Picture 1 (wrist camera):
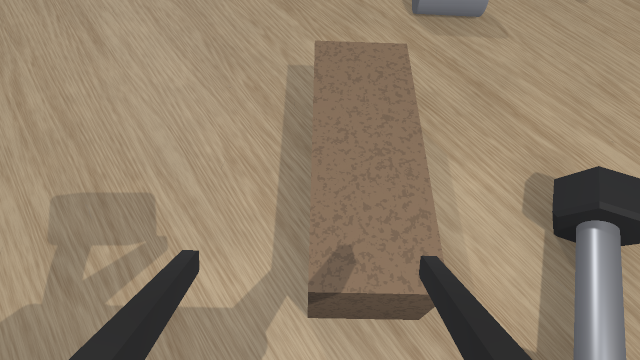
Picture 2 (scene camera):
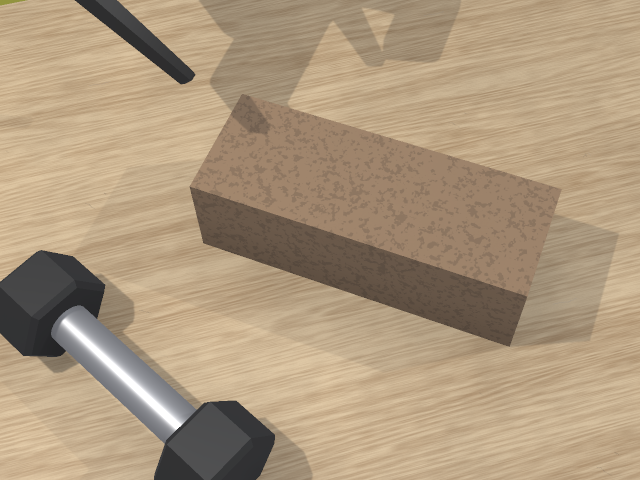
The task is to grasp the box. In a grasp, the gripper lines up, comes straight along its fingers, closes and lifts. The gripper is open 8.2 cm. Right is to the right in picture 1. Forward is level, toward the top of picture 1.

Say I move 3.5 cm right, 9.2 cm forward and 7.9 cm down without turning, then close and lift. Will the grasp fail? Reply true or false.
false

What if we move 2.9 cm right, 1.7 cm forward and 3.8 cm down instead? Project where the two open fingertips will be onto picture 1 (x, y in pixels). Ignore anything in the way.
[284, 253] and [453, 257]

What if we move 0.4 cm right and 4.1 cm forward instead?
[225, 168] and [416, 173]

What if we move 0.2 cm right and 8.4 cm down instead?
[239, 311] and [384, 314]

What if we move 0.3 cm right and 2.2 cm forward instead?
[216, 206] and [419, 211]

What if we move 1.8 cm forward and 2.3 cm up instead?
[190, 186] and [429, 192]

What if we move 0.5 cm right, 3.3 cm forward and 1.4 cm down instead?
[229, 199] and [411, 204]

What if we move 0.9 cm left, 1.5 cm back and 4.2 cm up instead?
[111, 261] and [434, 268]
